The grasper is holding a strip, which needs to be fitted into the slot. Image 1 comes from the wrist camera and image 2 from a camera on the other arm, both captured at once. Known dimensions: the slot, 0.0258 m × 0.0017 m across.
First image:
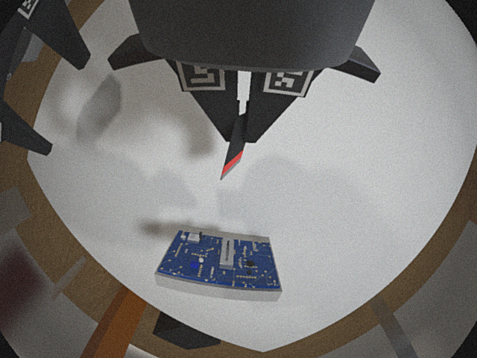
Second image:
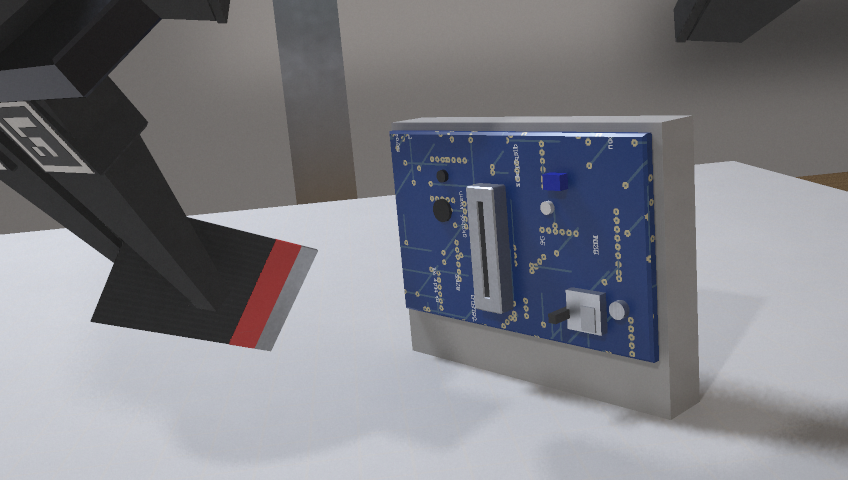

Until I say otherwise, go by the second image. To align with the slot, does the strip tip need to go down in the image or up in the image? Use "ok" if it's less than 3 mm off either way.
ok
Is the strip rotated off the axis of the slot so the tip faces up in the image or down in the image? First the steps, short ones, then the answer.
Tip at (293, 301)
30 mm back along its center line: (157, 273)
If it were straight, that would be at (162, 341)
The difference has a component of 66.8 px up in the image
At about 5.31 px/mm, that's 66.8 / 5.31 = 12.6 mm
Its rear end leans asin(12.6 / 30) = 25° that way, so its tip points down in the image
Final answer: Down
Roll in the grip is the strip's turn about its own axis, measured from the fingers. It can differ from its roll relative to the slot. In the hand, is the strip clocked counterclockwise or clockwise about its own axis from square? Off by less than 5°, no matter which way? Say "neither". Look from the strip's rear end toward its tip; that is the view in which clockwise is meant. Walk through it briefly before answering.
Across its tip, its midline runs from (271, 349) to (316, 251)
Square in the fingers, that would run from (282, 357) to (305, 245)
So it's rolled about 26° clockwise
Final answer: Clockwise
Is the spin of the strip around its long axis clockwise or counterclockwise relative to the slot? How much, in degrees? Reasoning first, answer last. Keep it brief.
Across its tip, its midline runs from (271, 349) to (316, 251)
Matched to the slot, that would run from (280, 357) to (307, 245)
So it's rolled about 22° clockwise
Final answer: Clockwise, 22°
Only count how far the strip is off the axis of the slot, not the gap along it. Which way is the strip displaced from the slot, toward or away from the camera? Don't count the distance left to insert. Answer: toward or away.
toward
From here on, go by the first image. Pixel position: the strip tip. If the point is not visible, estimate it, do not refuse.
(230, 170)
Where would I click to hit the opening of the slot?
(227, 249)
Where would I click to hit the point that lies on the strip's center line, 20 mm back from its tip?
(238, 142)
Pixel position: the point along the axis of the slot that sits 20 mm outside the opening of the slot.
(230, 229)
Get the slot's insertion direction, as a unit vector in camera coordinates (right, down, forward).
[-0.14, 0.95, 0.29]
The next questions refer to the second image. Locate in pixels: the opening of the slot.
(483, 250)
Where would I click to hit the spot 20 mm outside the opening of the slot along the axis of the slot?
(428, 267)
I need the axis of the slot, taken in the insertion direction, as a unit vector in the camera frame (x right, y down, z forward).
[0.72, -0.21, 0.66]
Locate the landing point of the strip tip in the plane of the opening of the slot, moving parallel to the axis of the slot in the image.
(499, 237)
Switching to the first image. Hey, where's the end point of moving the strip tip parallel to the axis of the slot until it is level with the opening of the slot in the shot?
(219, 251)
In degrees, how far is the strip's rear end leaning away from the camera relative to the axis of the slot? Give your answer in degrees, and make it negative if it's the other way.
-24
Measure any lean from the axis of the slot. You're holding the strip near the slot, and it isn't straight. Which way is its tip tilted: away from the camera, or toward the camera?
away
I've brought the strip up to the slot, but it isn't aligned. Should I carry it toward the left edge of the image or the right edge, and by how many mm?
The right edge, 5.9 mm
